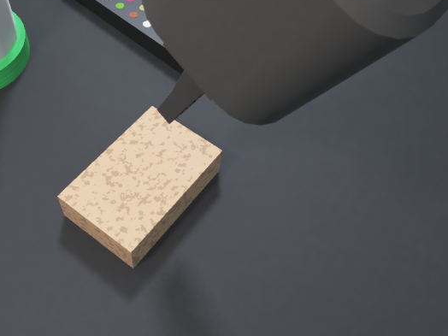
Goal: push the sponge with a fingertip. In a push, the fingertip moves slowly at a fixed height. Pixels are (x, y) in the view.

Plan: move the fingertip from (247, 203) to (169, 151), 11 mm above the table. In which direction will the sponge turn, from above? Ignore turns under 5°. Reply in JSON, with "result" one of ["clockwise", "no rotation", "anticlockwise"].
{"result": "anticlockwise"}

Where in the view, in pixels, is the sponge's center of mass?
(143, 182)

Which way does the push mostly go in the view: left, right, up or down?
left
